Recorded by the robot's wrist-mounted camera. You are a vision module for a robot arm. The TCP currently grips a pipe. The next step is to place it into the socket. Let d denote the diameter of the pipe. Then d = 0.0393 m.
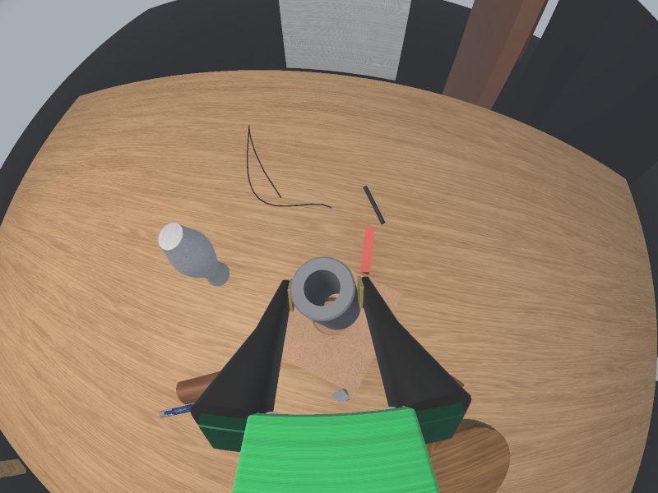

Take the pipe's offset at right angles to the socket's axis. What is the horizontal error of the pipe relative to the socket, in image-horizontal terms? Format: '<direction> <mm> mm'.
right 3.2 mm
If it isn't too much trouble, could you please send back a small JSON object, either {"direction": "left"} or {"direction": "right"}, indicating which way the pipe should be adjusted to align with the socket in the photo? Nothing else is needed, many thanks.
{"direction": "left"}
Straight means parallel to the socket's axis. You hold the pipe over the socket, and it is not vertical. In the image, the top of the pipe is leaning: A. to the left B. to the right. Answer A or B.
A
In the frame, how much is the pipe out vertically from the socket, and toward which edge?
2.1 mm, toward the bottom edge
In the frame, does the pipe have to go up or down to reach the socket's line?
It has to go up in the frame.
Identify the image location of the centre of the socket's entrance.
(332, 315)
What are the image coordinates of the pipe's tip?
(337, 306)
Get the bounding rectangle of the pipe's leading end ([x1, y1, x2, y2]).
[314, 283, 360, 329]
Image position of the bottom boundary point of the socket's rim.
(332, 334)
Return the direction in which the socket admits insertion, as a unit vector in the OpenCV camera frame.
[0.00, 0.37, 0.93]
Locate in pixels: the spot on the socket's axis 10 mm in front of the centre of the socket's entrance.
(332, 314)
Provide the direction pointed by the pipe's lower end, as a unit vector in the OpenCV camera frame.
[0.16, 0.37, 0.92]
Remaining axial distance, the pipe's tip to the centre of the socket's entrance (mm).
Unclear from nearly end-on: probably 53 to 85 mm. A side view would settle it.
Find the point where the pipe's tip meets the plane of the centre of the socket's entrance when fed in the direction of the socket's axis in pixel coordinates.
(334, 317)
